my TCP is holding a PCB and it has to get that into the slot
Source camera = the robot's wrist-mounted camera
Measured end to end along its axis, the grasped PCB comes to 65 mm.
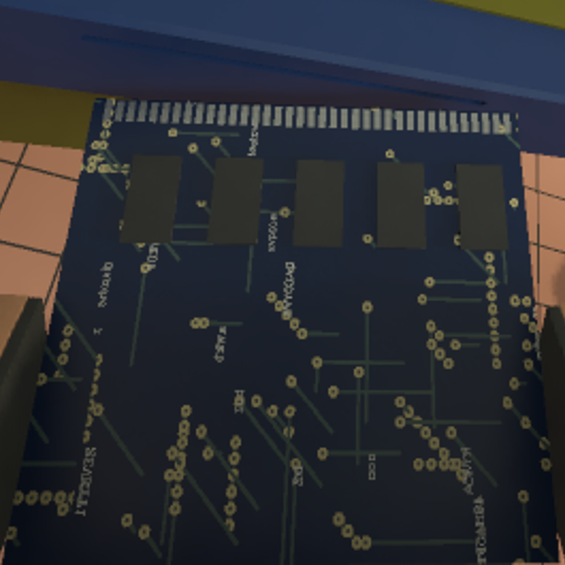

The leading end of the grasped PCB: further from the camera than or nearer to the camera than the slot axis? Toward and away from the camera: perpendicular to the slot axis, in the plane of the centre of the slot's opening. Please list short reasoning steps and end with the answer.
Leading end at [309, 106], slot at [306, 74]
Gap along the axis ≈ 4.1 mm
Pushed straight in, it lands at [310, 85]
Its miss has a component of 10.8 px further from the camera
Scale that way ≈ 2.06 px/mm
Offset = 10.8 / 2.06 = 5.2 mm
Final answer: Further

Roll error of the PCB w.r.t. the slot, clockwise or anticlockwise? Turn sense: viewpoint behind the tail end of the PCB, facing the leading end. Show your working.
Across its leading end, its midline runs from [105, 99] to [506, 113]
Matched to the slot, that would run from [102, 75] to [477, 131]
So it's rolled about 22° anticlockwise
Final answer: Anticlockwise

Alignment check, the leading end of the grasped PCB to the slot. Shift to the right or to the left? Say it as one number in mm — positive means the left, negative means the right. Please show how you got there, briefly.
Leading end at [309, 106], slot at [306, 74]
Gap along the axis ≈ 4.1 mm
Pushed straight in, it lands at [310, 85]
Its miss has a component of 4.3 px to the right
Scale that way ≈ 5.47 px/mm
Offset = 4.3 / 5.47 = 0.8 mm
Final answer: +0.8

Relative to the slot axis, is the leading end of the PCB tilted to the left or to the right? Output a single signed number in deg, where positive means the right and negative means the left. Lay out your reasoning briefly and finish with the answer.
Leading end at [309, 106]
50 mm back along its center line: [293, 437]
If it were straight, that would be at [302, 438]
The difference has a component of 8.7 px to the left
At about 6.82 px/mm, that's 8.7 / 6.82 = 1.3 mm
Its tail end leans asin(1.3 / 50) = 1° that way, so its leading end points to the right
Final answer: +1

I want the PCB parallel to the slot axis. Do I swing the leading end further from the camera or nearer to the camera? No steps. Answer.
Further
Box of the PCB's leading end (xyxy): [104, 98, 507, 114]
